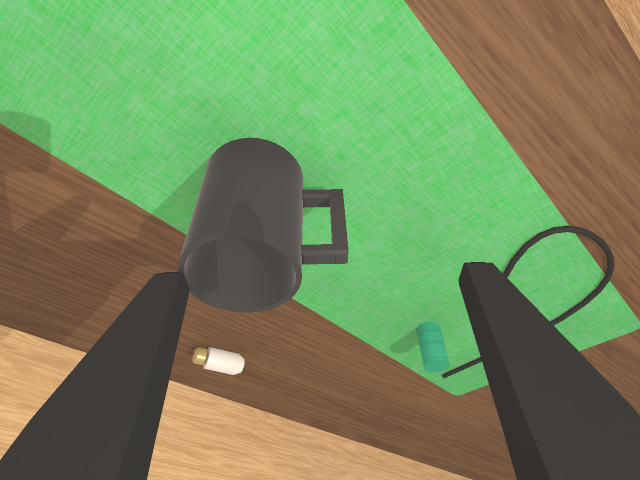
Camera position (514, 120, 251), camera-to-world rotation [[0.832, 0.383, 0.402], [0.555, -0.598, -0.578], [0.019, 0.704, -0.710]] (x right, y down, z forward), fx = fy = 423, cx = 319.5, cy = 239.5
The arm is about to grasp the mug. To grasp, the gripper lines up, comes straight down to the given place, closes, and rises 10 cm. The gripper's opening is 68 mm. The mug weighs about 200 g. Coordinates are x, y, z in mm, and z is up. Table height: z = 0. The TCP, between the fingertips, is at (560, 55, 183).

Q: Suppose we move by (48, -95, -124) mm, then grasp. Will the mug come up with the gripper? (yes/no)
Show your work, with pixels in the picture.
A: Open fingertips: (244, 236) and (351, 233)
Their height above the table: 59 mm
Way in: clear.
The fingers overlap it by 33 mm from their tips.
Width at the pads: 31 mm
Once gripped, the pads press on it about 5° from head-on.
Weight: about 200 g
Center of mass: (259, 216), 38 mm horizontally from the middle of where it's gripped
The pads can hold that.
Answer: yes

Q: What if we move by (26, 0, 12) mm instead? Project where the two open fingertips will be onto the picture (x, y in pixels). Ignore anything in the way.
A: (275, 353) and (546, 344)

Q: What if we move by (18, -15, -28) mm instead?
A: (238, 258) and (442, 252)

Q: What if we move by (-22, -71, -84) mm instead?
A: (119, 207) and (266, 202)

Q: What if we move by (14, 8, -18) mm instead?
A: (257, 232) and (499, 224)

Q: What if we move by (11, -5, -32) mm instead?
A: (232, 222) and (445, 215)

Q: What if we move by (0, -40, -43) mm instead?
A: (169, 250) and (351, 244)

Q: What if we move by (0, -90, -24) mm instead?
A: (116, 354) and (282, 349)
